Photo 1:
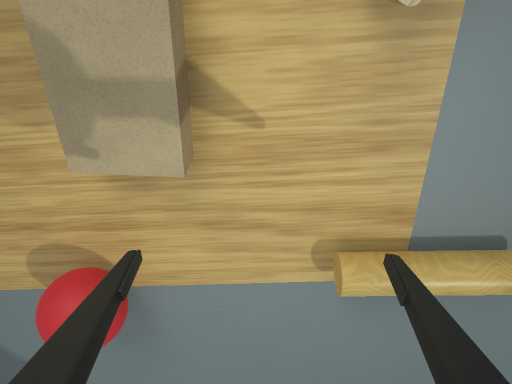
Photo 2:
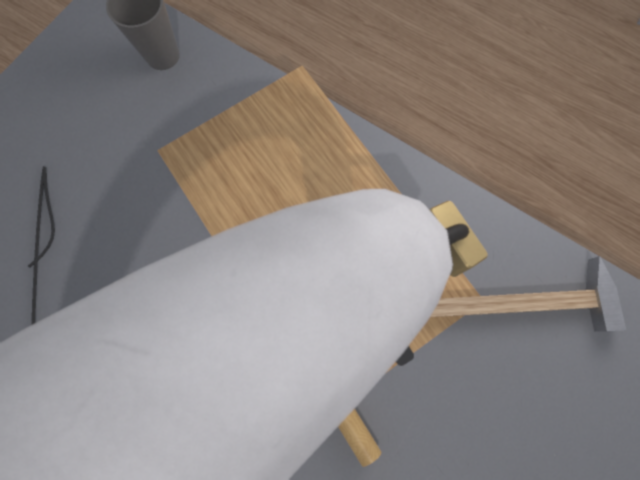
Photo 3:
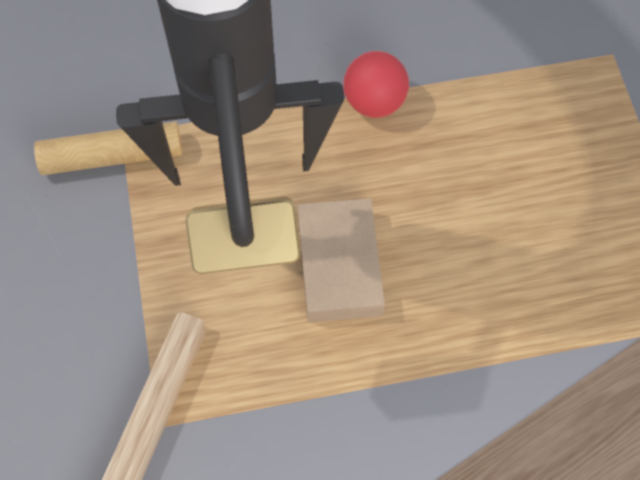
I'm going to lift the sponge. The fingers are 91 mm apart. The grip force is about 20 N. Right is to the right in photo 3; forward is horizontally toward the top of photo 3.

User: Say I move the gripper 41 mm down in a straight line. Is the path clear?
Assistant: Yes
